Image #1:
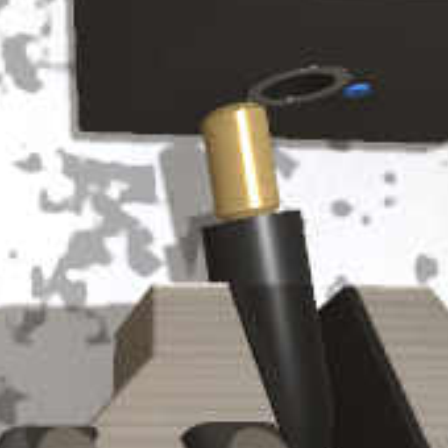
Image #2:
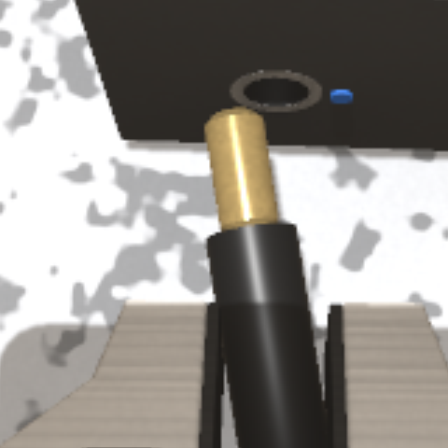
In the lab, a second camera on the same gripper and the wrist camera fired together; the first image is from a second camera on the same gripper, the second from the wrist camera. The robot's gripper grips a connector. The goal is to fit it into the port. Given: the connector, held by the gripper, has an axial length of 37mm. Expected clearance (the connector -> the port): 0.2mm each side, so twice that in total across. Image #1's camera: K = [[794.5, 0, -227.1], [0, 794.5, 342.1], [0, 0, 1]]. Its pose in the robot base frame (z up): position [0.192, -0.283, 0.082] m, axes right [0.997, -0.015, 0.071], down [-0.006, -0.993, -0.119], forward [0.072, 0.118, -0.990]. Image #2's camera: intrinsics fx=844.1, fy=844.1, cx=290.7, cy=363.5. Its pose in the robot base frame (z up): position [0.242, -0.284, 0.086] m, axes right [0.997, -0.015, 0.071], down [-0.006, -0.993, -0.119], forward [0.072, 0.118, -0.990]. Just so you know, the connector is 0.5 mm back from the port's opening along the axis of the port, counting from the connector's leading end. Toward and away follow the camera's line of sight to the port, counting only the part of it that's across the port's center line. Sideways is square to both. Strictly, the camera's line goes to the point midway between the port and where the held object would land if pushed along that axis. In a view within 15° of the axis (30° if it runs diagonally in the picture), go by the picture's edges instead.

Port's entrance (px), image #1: (297, 86)
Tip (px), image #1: (231, 108)
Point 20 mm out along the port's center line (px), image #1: (313, 298)
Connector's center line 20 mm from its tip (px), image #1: (263, 310)
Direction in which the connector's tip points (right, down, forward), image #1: [-0.15, -0.99, 0.01]
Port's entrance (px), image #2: (276, 92)
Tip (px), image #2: (232, 115)
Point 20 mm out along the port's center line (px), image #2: (274, 317)
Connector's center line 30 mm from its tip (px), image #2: (283, 437)
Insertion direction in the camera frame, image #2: [0.01, -0.99, 0.12]
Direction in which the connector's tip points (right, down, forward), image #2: [-0.15, -0.99, 0.01]
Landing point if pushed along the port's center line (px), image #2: (232, 109)
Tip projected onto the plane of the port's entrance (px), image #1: (231, 103)
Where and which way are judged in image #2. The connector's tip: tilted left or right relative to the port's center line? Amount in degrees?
Left, 10°
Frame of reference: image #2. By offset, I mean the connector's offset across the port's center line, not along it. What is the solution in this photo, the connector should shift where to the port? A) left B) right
B
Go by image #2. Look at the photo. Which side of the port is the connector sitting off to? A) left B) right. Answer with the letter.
A
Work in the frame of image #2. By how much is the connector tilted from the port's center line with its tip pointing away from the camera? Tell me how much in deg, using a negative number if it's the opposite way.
-6
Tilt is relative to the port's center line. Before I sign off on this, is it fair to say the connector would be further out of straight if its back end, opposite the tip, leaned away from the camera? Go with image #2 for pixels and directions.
Yes
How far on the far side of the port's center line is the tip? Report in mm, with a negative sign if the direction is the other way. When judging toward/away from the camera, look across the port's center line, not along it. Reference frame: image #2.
4
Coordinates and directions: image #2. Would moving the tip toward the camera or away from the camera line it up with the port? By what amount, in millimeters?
Toward, 4 mm
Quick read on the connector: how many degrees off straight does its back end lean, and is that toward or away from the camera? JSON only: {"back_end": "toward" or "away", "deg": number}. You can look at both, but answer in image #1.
{"back_end": "away", "deg": 10}
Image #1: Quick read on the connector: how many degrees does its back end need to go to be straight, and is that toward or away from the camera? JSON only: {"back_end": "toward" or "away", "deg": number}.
{"back_end": "toward", "deg": 10}
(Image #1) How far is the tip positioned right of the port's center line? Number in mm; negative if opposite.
-5
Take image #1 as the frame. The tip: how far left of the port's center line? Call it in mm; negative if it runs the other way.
5
